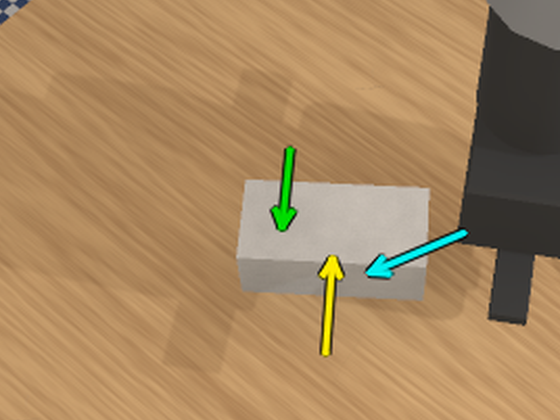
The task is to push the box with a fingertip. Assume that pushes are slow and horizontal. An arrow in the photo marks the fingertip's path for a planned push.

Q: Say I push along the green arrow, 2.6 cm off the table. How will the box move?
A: It slides, and turns counterclockwise by about 30° (seen from above).
